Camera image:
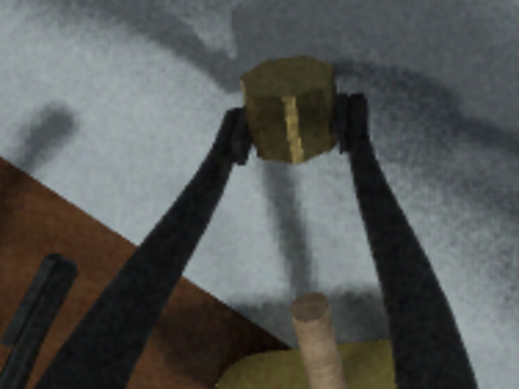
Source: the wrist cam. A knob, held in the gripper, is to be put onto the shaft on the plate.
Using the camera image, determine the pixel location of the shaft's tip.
(309, 306)
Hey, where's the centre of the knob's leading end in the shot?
(296, 139)
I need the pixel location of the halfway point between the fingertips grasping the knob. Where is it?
(297, 108)
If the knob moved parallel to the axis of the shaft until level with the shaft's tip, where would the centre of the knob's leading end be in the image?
(314, 225)
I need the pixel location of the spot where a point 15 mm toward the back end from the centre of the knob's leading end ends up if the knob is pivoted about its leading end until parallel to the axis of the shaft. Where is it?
(284, 81)
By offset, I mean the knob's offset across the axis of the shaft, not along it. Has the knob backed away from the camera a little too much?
Yes
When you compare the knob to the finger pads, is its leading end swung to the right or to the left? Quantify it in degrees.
left, 3°
